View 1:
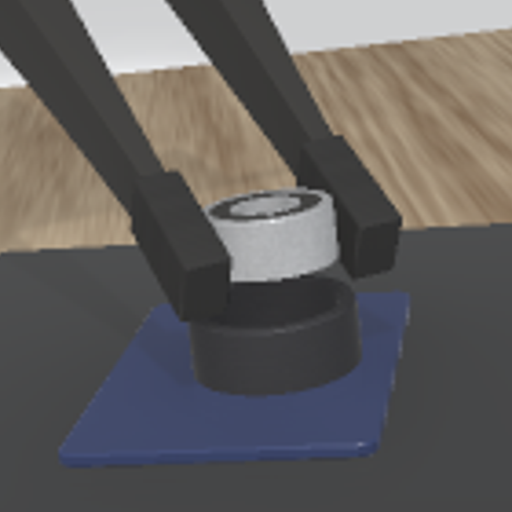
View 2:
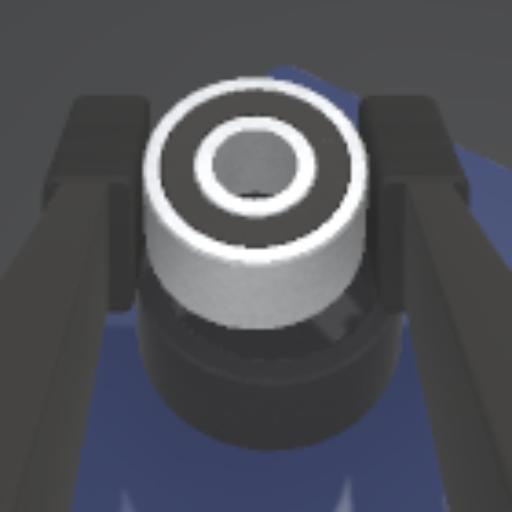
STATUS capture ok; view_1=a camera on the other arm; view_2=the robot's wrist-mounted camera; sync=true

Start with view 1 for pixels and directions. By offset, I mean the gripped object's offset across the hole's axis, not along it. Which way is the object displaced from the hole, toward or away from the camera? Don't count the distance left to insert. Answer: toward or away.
away

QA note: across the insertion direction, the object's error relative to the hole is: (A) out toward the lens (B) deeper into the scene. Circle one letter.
B

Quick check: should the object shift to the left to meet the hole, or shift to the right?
It should shift to the left.

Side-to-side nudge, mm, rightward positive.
-1 mm

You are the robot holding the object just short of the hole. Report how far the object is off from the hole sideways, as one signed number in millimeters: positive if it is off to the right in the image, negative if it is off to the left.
+1 mm
